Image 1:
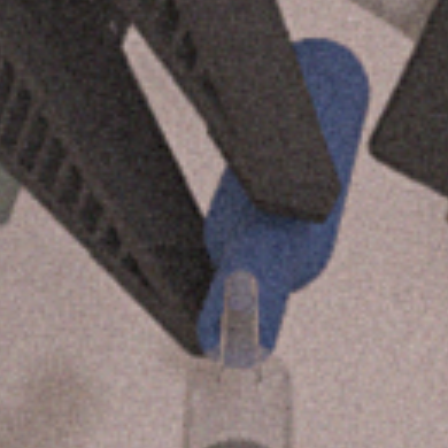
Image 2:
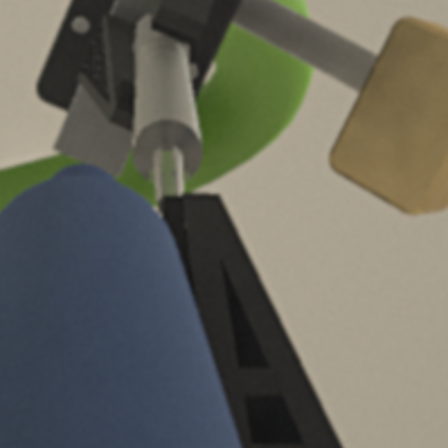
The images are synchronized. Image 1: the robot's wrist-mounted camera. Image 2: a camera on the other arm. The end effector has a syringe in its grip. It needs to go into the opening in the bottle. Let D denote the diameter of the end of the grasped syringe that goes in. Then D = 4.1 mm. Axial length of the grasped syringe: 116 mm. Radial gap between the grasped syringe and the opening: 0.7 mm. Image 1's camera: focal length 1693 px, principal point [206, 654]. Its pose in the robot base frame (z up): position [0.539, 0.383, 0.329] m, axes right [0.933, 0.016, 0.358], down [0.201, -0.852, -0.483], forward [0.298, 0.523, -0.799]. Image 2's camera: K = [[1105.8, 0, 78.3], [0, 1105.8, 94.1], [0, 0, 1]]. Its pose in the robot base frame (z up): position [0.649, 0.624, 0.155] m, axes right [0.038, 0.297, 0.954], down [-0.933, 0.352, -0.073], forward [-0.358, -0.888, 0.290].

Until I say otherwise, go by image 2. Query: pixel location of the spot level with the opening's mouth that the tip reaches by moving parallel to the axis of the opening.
[177, 226]

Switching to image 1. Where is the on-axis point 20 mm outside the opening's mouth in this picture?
[211, 411]

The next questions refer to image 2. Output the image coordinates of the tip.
[170, 205]

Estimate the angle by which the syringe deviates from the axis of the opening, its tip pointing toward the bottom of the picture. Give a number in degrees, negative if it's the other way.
7

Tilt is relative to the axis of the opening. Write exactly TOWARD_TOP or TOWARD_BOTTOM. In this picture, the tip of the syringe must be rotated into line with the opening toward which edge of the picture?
TOWARD_TOP

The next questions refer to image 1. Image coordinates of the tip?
[241, 285]

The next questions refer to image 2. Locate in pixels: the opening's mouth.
[82, 204]

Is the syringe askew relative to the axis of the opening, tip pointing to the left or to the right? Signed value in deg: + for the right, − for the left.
-3

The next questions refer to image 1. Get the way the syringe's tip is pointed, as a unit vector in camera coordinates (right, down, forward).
[0.02, -0.58, 0.81]

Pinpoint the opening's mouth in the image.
[237, 332]

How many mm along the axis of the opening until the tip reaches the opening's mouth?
12 mm

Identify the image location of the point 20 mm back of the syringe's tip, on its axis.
[239, 369]

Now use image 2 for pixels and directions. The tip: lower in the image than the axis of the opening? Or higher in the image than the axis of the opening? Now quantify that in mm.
Lower, 2 mm

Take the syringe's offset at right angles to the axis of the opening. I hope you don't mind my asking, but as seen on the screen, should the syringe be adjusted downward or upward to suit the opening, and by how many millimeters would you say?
Upward, 2 mm

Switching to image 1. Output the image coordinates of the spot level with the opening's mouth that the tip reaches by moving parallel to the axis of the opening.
[255, 242]

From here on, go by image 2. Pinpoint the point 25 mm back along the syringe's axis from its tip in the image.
[167, 152]

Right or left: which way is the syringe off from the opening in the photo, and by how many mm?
Right, 11 mm

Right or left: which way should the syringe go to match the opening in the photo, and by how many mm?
Left, 11 mm
